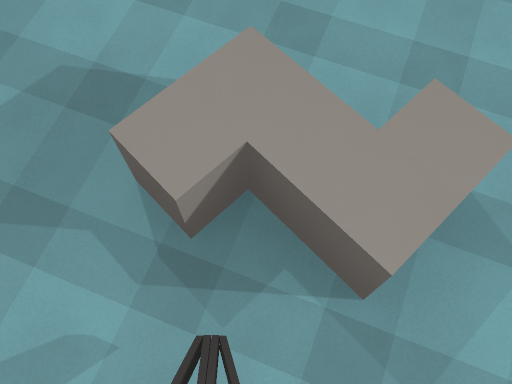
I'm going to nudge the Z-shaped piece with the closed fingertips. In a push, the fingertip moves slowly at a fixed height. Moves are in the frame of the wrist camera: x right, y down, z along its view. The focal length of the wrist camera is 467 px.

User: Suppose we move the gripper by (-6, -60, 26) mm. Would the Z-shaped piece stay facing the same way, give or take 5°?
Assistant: No

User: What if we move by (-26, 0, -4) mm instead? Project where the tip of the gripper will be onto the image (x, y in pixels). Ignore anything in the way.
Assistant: (92, 348)
